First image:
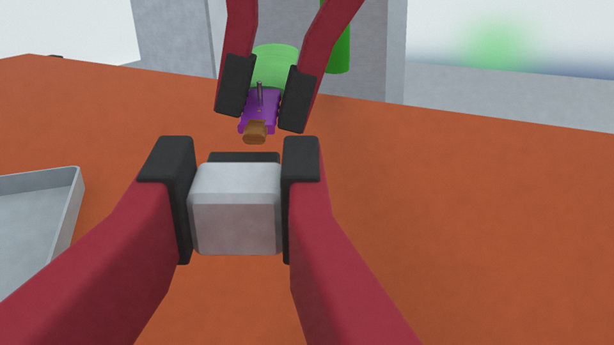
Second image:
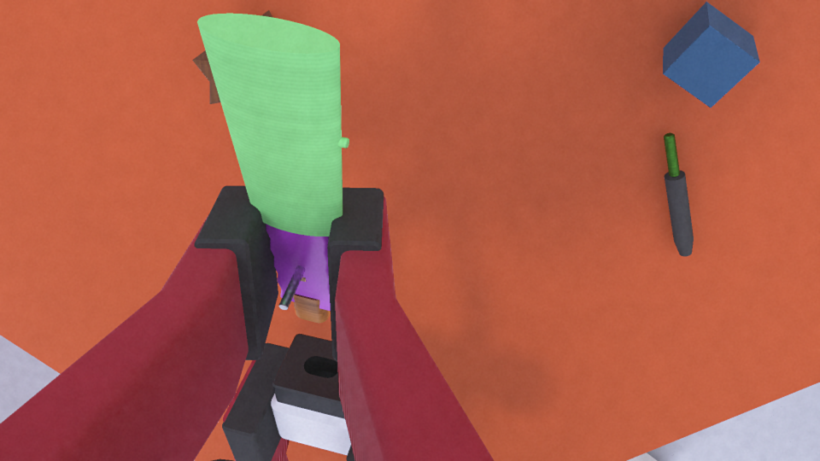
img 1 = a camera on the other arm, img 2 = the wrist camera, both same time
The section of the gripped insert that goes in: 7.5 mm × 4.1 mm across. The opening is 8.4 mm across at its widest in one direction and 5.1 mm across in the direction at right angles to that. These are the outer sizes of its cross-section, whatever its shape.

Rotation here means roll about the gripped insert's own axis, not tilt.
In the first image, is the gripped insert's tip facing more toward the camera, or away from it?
Toward

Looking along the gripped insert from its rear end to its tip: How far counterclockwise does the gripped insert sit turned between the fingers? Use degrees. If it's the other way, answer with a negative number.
-15

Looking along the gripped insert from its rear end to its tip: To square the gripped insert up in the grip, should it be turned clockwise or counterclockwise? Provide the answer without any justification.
Counterclockwise

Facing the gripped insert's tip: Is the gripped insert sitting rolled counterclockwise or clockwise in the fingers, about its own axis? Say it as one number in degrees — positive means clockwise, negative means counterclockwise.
-15

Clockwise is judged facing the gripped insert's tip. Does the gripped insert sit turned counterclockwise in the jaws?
Yes
